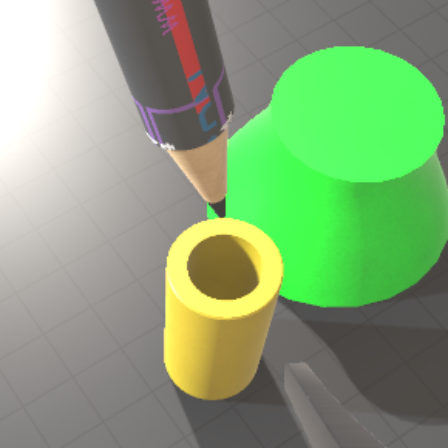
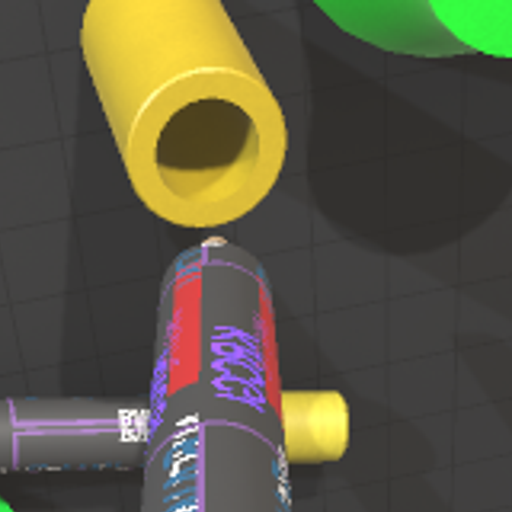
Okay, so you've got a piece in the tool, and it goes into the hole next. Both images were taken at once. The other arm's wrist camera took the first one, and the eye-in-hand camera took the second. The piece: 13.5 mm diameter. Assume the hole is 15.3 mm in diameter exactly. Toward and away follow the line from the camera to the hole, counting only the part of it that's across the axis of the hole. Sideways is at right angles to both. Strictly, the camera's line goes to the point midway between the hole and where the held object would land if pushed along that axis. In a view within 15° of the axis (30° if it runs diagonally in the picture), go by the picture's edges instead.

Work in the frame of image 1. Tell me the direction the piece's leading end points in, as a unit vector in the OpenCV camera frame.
[0.28, 0.45, 0.85]

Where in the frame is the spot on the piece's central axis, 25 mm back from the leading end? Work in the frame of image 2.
(215, 300)

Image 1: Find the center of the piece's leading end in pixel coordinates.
(222, 215)

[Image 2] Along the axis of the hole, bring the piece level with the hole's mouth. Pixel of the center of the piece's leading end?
(183, 164)

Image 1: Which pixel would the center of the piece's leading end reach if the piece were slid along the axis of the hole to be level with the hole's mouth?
(213, 280)

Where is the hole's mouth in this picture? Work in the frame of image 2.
(207, 151)

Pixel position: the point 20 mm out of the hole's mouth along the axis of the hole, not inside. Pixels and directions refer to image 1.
(234, 208)

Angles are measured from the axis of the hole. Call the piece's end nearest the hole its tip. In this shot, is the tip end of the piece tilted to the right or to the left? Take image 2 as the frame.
It's tilted to the right.

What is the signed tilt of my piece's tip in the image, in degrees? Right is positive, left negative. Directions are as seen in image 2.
6°

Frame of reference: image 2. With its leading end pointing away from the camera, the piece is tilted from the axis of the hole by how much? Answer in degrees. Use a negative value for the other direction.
15

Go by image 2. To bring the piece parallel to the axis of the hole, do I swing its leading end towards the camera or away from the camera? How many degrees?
15 deg towards

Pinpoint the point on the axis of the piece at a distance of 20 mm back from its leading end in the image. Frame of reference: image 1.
(195, 134)

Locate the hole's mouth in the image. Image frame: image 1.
(225, 266)

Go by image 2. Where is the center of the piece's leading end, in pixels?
(215, 238)

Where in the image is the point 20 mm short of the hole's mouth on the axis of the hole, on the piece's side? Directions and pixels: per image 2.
(238, 216)
